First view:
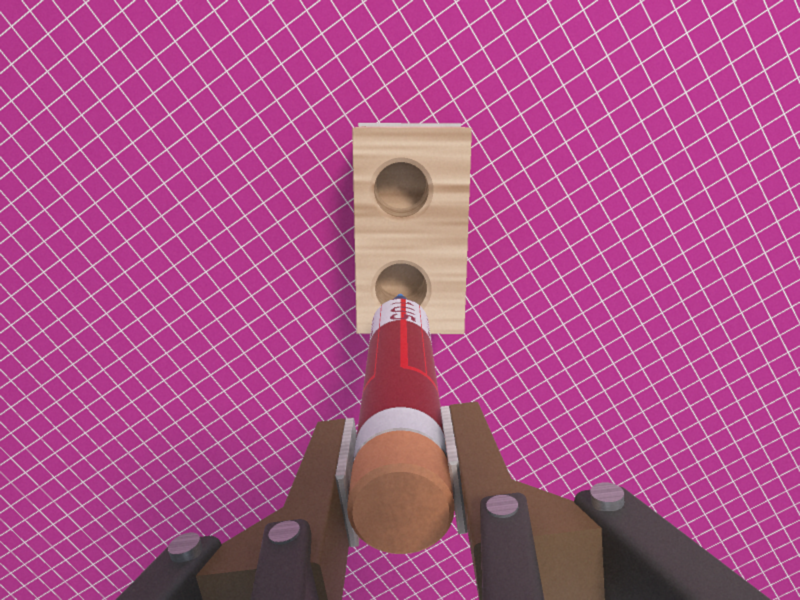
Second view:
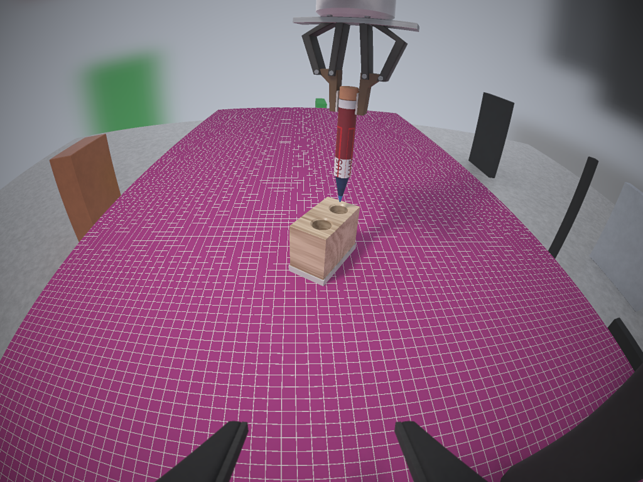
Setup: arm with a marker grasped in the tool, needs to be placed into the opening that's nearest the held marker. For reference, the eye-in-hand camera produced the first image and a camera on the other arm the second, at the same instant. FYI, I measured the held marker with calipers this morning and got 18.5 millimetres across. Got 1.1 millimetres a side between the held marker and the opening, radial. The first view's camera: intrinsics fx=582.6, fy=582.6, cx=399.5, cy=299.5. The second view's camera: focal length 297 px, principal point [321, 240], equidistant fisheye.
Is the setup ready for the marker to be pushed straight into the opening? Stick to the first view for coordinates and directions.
Yes. It's lined up and straight, so push it straight in.

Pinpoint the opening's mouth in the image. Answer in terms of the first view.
[401, 289]

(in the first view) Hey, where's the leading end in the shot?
[400, 296]

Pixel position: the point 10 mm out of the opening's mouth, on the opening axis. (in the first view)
[401, 297]

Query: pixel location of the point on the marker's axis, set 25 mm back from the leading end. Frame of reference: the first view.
[400, 317]

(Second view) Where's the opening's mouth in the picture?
[339, 208]

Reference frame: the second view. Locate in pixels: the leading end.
[339, 201]

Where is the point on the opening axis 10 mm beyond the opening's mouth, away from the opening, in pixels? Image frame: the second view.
[339, 200]

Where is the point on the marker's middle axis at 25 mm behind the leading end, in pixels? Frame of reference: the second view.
[341, 181]

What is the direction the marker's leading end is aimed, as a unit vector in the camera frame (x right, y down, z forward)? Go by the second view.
[-0.05, 0.81, 0.58]

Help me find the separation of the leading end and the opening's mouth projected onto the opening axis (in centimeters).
0.92 cm

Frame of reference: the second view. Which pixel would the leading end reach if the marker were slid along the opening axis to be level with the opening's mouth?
[339, 208]

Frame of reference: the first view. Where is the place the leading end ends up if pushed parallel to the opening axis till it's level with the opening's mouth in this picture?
[400, 289]
